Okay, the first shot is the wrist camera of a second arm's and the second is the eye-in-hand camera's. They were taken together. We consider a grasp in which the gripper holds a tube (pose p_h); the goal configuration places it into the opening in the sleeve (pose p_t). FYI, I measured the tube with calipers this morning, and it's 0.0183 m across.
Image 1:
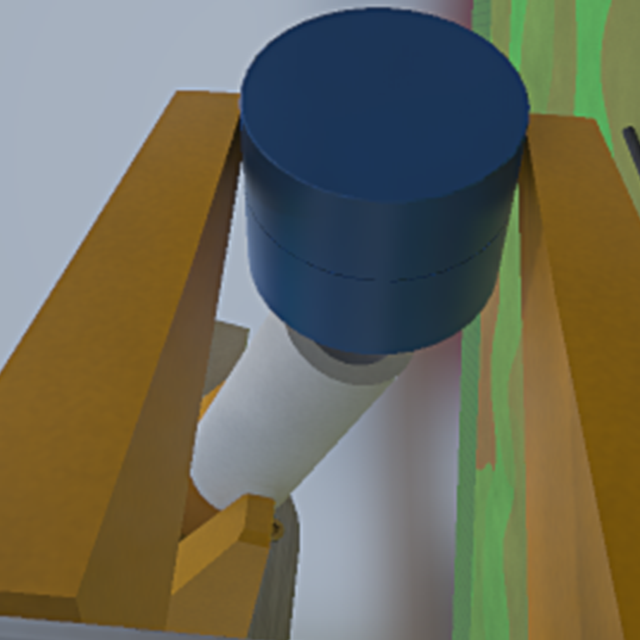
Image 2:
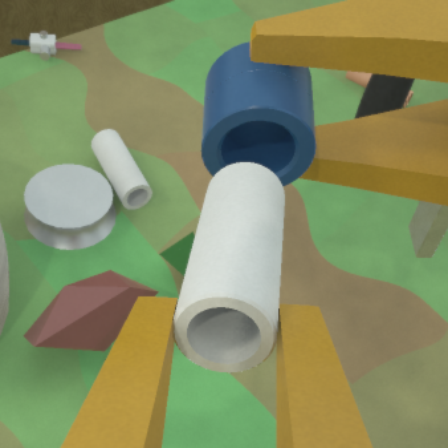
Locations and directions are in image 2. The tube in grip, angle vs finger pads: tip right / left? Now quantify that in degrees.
right, 4°

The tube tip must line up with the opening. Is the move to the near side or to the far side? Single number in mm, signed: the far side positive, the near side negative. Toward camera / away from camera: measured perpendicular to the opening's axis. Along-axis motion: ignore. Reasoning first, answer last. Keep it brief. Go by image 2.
Image 2: tip at (245, 199), opening at (257, 153)
Image 1: tip at (351, 318), opening at (373, 252)
Let g be the gap along the axis, d the offset away from image 2's camera, and s the offset to the right in image 2
s ≈ -3.0 mm
In image 2 it looks 10.1 mm out along the axis: 0.69 g + 0.72 d + 0.01 s = 10.1
In image 1 it looks -2.2 mm across the axis (right is positive): 1.0 d - 0.07 s = -2.2
Solving: g = 17.2 mm, d = -2.4 mm
Answer: 2.4

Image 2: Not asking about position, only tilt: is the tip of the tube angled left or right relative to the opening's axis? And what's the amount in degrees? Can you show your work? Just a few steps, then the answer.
Tip at (245, 199)
30 mm back along its center line: (233, 273)
If it were straight, that would be at (243, 309)
The difference has a component of 9.8 px left
At about 4.96 px/mm, that's 9.8 / 4.96 = 2.0 mm
Its back end leans asin(2.0 / 30) = 4° that way, so its tip points right
Answer: right, 4°

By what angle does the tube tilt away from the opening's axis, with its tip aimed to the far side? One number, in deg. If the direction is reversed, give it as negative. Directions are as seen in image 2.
20

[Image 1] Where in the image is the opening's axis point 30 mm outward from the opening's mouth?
(363, 397)

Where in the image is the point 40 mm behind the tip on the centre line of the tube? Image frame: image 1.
(258, 439)

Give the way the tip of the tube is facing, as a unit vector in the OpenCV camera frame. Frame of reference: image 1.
[0.34, -0.58, -0.74]

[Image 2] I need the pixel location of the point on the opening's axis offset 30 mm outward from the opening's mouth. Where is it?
(258, 250)

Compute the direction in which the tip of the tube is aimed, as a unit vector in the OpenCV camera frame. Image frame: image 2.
[0.15, -0.65, 0.74]

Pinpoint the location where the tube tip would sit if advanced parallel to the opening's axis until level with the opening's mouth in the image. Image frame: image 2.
(245, 146)

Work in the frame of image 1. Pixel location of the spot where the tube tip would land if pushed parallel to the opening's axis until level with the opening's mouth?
(355, 230)

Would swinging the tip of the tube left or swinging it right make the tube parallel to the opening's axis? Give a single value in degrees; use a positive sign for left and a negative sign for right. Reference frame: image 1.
19

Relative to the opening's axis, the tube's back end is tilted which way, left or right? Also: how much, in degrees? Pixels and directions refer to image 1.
left, 19°
